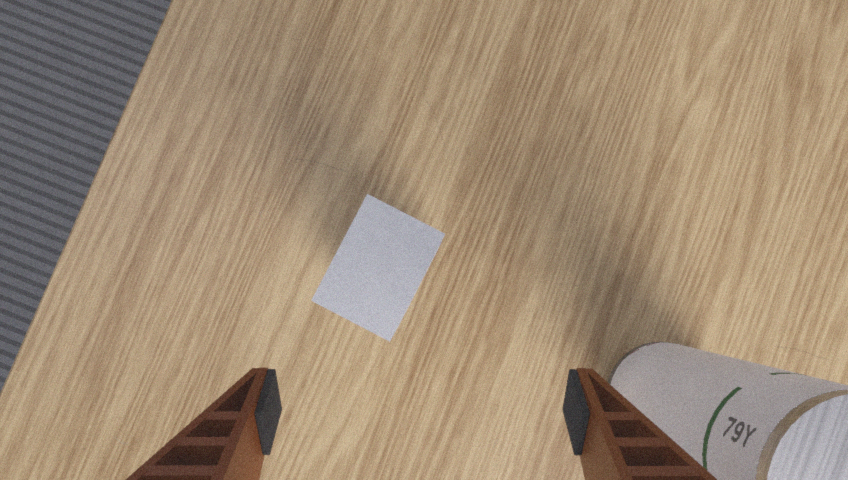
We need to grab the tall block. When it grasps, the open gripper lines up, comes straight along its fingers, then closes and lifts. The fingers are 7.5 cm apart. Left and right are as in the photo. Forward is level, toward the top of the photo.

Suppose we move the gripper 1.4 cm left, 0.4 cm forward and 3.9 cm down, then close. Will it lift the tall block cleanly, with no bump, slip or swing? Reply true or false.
false

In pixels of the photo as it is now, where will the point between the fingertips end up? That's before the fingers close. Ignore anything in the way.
[379, 355]

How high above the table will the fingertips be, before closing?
9.2 cm
